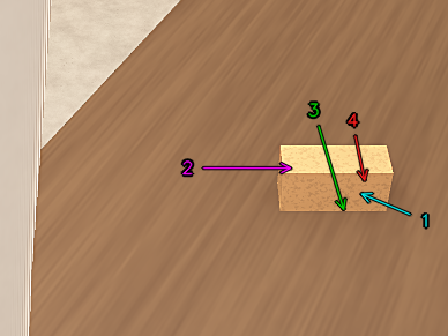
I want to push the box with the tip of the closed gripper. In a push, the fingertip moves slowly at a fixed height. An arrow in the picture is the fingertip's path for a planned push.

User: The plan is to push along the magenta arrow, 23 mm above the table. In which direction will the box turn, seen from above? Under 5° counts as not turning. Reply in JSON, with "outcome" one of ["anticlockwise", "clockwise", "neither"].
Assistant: {"outcome": "neither"}

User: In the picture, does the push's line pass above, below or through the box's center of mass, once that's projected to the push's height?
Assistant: Through it

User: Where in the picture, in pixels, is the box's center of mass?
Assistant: (333, 178)

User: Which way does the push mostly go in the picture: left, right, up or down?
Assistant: right
